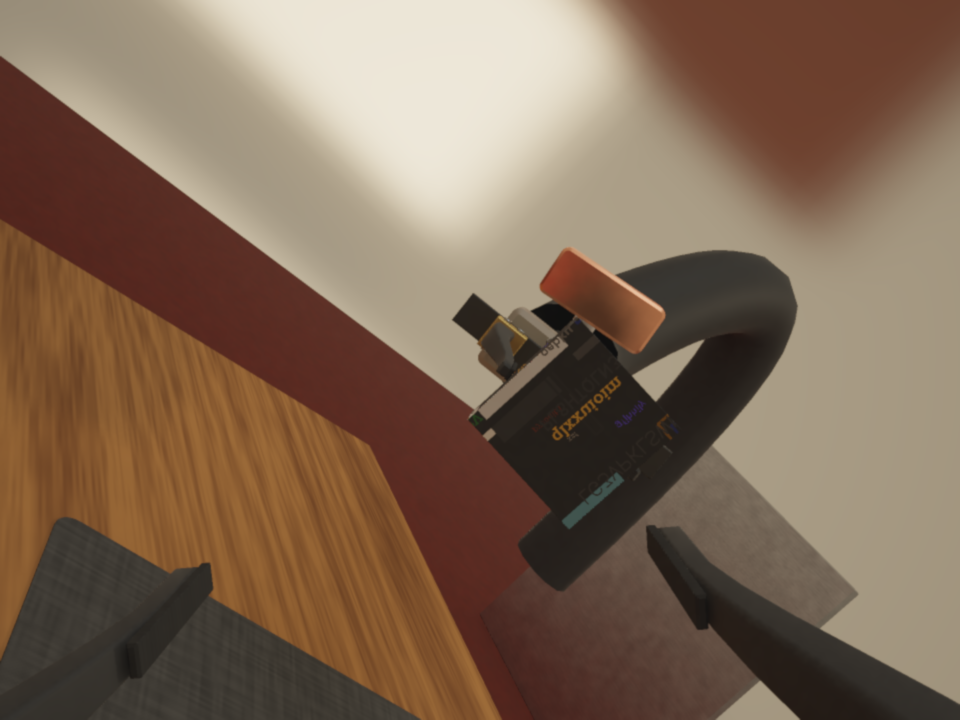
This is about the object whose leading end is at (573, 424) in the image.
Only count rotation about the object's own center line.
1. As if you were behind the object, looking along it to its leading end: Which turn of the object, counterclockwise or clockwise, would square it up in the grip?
clockwise
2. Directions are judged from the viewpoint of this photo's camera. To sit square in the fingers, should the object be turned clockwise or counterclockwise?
counterclockwise
